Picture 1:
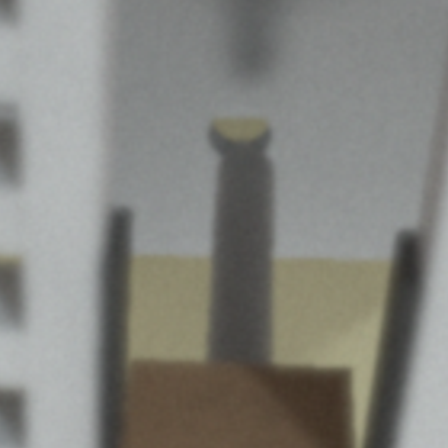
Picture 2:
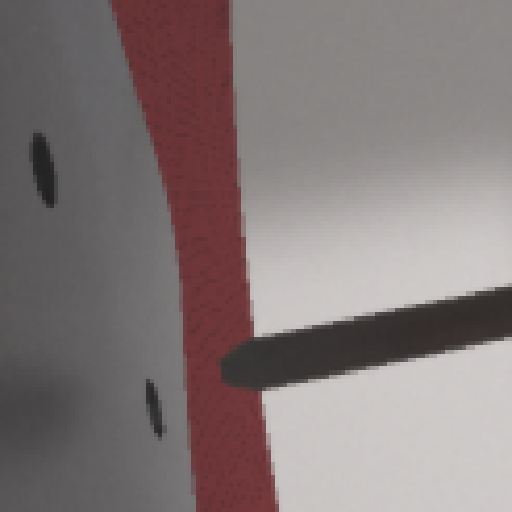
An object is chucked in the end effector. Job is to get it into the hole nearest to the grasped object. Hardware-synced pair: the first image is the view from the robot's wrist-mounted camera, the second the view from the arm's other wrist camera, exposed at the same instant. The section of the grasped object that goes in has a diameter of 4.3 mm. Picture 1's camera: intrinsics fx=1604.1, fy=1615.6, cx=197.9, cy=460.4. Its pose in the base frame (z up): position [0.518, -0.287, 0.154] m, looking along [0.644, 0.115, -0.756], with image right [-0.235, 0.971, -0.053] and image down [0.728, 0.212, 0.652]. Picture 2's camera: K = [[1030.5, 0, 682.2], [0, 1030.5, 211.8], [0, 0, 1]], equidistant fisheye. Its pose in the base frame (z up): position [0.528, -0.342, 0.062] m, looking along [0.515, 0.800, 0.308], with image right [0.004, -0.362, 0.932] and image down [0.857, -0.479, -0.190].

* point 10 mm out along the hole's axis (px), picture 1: (235, 203)
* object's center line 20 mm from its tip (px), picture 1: (241, 316)
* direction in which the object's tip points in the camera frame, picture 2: [-0.93, 0.18, -0.33]
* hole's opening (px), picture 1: (239, 135)
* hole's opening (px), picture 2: (154, 408)
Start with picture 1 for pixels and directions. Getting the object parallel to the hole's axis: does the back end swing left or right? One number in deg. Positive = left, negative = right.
1
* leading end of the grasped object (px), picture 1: (246, 154)
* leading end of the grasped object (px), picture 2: (222, 371)
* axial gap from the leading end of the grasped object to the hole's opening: 6 mm
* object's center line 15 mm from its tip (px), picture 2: (401, 334)
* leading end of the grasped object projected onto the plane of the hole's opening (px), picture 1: (248, 111)
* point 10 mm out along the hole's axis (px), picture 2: (270, 384)
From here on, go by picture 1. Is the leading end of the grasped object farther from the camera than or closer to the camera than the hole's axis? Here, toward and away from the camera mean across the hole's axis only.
closer
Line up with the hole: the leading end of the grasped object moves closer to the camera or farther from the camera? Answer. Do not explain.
farther
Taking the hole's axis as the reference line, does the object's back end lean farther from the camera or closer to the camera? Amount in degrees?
1° farther
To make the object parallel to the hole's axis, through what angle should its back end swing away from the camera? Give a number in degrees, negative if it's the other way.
-1
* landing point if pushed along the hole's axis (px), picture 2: (146, 387)
